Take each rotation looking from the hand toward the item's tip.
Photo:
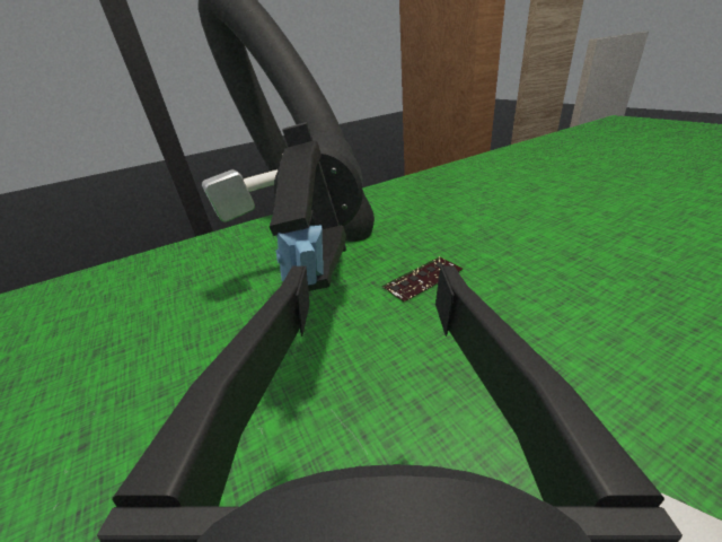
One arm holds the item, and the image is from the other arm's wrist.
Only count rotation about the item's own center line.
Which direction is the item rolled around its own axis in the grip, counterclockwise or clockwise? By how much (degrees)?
16 degrees counterclockwise
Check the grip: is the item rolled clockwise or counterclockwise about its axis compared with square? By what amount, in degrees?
16 degrees counterclockwise
